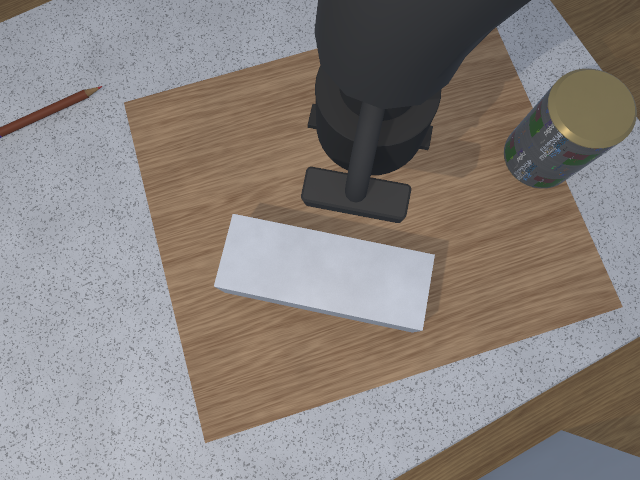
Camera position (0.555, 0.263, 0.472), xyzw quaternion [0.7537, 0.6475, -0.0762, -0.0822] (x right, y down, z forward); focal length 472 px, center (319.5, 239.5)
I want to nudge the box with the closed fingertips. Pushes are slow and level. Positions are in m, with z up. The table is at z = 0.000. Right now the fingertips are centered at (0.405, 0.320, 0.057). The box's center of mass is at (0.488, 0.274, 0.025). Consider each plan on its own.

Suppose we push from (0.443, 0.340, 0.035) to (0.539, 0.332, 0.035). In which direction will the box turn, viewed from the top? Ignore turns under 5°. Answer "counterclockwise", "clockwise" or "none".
clockwise

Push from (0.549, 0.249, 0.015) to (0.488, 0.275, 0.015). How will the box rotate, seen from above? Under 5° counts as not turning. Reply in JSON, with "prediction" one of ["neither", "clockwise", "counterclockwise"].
{"prediction": "neither"}

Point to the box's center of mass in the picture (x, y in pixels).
(324, 274)

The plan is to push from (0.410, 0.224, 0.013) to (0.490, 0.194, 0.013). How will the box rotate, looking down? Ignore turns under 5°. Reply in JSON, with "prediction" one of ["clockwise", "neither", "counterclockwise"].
{"prediction": "counterclockwise"}

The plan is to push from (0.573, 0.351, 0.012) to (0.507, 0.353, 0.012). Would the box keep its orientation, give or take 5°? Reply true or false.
false

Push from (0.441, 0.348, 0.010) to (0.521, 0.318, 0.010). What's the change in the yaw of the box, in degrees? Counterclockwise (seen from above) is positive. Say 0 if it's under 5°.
-27

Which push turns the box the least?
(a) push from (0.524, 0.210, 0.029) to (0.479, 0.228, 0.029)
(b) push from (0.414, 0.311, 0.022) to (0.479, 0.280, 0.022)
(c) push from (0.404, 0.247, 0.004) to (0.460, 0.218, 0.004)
(b)

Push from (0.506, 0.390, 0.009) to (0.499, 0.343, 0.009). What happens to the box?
It slides along with almost no turn.

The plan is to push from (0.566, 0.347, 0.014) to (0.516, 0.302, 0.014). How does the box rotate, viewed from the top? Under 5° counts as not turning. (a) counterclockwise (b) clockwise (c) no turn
a

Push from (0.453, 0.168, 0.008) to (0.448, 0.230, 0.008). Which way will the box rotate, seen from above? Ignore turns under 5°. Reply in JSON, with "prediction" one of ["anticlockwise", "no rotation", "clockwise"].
{"prediction": "clockwise"}

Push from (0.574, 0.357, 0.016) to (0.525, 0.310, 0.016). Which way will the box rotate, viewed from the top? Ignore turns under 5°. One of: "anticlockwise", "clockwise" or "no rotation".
anticlockwise

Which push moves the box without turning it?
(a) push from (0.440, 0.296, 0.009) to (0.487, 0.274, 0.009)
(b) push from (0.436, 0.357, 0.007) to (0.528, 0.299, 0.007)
(a)
